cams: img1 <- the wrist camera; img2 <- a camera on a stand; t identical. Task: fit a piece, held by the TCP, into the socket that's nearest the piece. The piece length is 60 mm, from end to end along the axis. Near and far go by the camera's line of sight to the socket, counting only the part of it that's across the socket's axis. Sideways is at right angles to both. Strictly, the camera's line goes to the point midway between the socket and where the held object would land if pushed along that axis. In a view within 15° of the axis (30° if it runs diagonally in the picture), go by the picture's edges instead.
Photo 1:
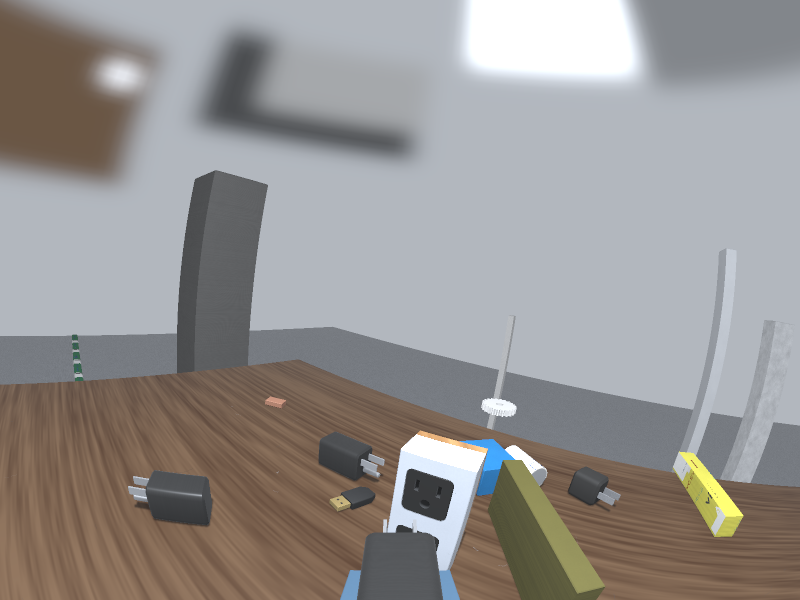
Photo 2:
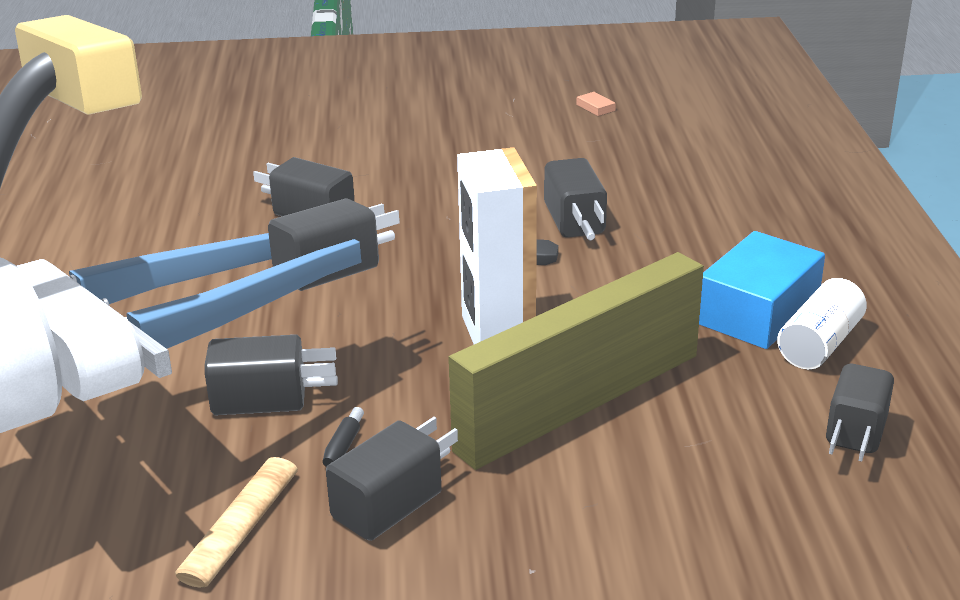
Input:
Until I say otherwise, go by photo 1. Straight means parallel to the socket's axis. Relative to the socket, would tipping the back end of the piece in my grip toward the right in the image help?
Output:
No
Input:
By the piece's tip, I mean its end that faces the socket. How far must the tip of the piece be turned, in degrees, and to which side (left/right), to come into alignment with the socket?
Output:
22 degrees, right
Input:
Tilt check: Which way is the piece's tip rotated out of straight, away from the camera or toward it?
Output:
The tip is rotated 12° away from the camera.
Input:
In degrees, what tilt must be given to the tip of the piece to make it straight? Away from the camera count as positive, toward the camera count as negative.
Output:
-12°
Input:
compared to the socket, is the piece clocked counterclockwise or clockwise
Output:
counterclockwise
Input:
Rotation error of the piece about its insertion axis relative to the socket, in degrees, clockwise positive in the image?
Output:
-8
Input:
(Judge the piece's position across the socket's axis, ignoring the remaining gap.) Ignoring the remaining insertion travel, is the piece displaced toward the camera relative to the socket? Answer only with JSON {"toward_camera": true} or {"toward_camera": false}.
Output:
{"toward_camera": true}
